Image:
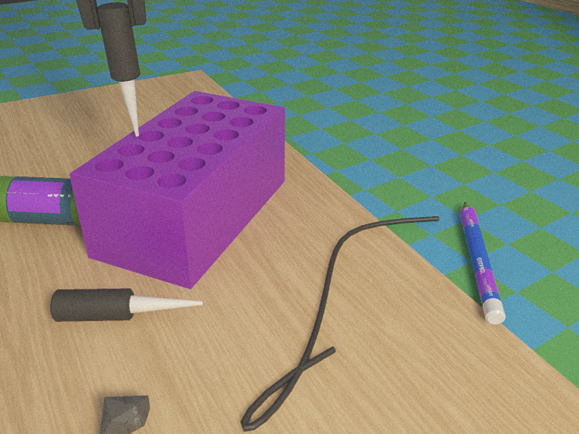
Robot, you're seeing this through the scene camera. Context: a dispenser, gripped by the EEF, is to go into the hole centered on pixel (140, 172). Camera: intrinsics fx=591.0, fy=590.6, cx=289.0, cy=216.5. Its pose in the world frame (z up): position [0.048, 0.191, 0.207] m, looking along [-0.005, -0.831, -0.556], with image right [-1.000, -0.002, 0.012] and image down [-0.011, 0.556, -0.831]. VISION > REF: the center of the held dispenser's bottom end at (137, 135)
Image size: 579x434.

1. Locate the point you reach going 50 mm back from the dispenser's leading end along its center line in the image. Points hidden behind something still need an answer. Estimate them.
(120, 48)

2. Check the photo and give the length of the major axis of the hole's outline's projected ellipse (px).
29 px

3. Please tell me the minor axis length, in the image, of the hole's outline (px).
14 px

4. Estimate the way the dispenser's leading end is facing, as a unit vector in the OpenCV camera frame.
[0.03, 0.83, 0.56]

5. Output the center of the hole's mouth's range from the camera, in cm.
31.5 cm

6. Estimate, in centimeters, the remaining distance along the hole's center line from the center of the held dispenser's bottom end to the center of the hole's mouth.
0.19 cm

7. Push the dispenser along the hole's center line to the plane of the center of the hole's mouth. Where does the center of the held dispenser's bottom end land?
(137, 138)

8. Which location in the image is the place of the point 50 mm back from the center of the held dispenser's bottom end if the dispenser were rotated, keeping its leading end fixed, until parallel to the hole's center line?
(124, 48)

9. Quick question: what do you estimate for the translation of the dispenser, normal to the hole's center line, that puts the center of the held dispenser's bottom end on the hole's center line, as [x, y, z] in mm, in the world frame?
[-9.6, 39.2, 0.0]

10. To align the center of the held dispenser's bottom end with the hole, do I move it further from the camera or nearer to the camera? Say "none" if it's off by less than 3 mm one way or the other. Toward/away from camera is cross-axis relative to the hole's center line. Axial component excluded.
Nearer

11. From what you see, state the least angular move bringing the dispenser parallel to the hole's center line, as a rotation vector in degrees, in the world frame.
[0, -2, 0]

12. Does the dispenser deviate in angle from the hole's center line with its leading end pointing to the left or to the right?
Right

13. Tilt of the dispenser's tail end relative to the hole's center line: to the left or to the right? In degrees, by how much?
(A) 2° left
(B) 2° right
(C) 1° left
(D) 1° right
A

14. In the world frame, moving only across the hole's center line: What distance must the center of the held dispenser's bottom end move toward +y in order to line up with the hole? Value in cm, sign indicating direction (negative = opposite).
3.92

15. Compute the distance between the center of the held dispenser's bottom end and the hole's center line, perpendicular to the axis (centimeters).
4.04 cm
